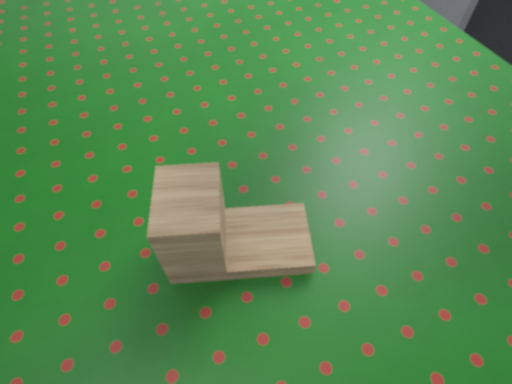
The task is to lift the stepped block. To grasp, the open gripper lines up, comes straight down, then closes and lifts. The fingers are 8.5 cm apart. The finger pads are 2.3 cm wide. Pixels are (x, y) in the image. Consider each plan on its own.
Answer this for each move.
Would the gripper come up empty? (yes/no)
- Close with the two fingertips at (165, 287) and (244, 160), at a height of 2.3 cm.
no
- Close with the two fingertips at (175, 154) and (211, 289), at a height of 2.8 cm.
no
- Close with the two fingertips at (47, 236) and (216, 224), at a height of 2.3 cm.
yes
